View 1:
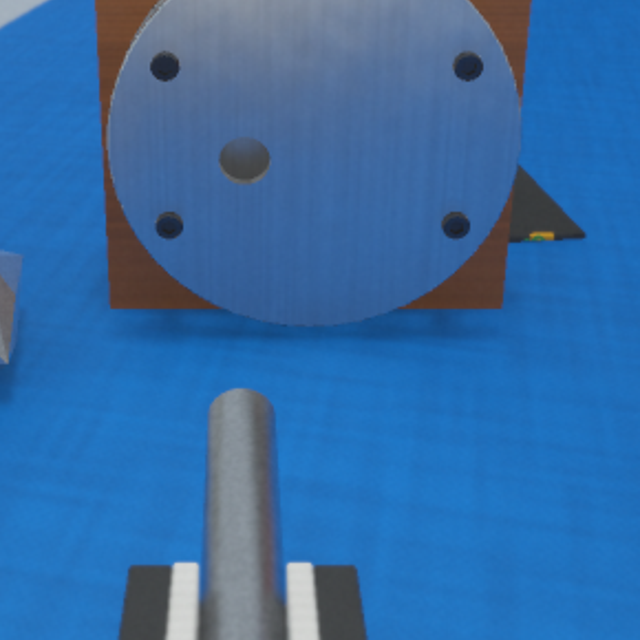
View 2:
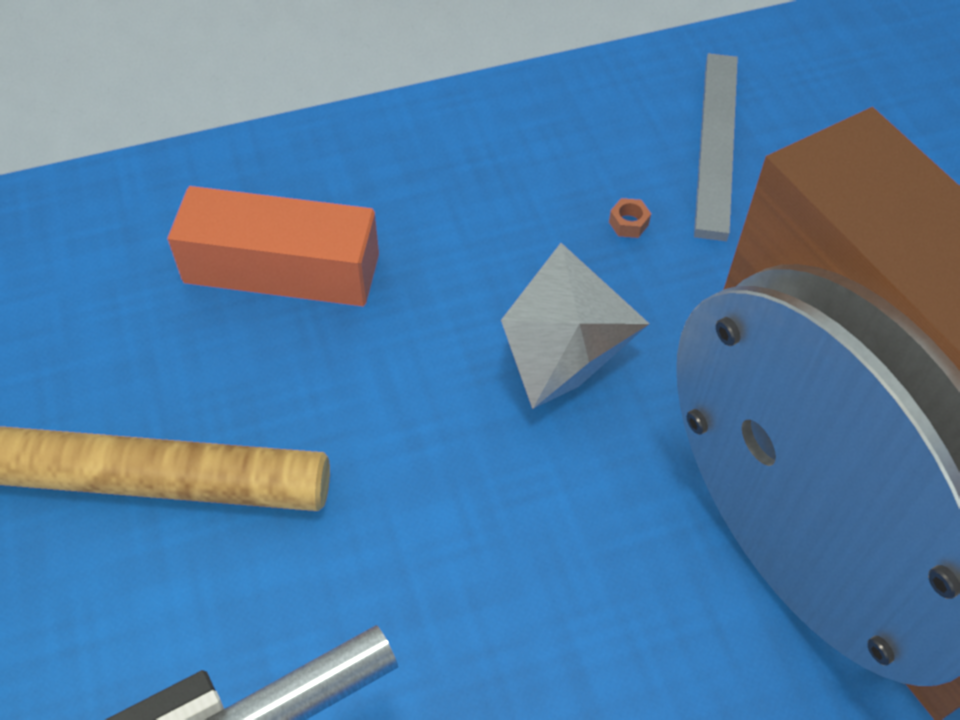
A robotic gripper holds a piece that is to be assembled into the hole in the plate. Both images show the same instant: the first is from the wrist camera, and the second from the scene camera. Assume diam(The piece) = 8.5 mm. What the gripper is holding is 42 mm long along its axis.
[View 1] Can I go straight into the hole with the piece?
Yes. It's lined up and straight, so push it straight in.
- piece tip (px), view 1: [241, 417]
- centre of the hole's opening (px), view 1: [244, 161]
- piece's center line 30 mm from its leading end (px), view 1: [242, 607]
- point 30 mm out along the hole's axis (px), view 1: [244, 226]
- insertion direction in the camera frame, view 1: [0.00, -0.33, 0.94]
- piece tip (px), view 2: [387, 646]
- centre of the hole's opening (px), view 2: [758, 442]
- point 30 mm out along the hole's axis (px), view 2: [635, 511]
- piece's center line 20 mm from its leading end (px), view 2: [285, 703]
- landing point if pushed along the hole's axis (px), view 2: [756, 441]
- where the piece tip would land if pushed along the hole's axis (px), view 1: [242, 162]
